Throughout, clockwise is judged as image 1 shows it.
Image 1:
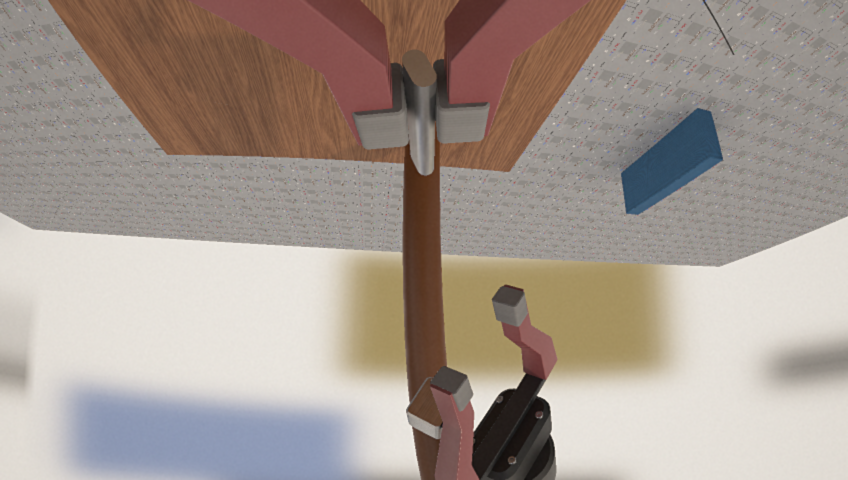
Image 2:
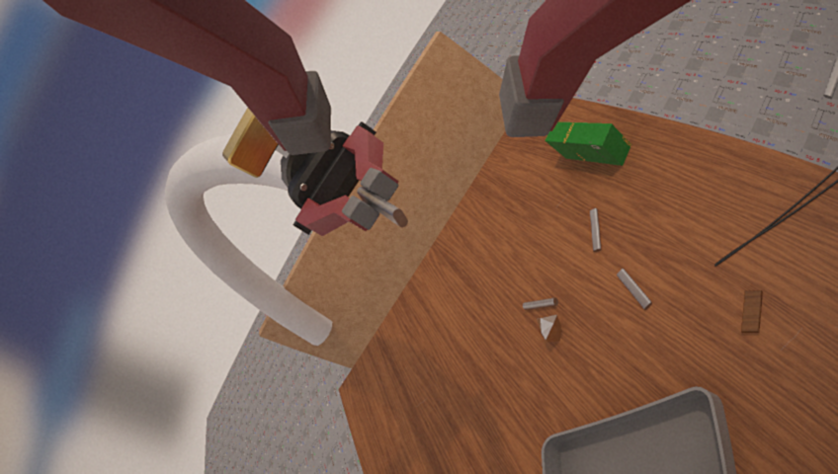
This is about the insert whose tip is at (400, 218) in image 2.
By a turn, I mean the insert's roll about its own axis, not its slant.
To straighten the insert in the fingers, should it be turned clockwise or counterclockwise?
clockwise
